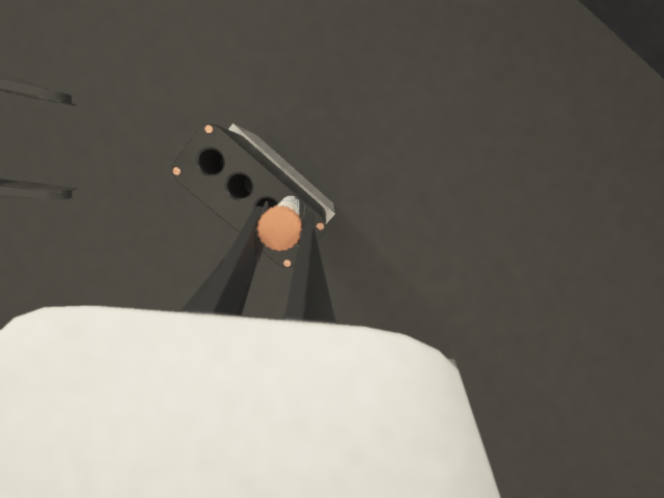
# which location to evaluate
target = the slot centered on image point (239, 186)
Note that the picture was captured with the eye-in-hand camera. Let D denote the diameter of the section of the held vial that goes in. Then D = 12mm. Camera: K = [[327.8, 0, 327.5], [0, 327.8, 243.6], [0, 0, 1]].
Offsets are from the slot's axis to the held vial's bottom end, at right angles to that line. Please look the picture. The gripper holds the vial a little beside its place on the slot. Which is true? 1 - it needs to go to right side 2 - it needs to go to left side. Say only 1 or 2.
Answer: 2

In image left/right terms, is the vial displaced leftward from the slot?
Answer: No

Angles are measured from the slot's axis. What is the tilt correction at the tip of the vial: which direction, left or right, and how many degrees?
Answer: Right, 4°

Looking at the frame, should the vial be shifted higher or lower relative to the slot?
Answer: Higher

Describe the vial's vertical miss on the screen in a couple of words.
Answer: Too far down
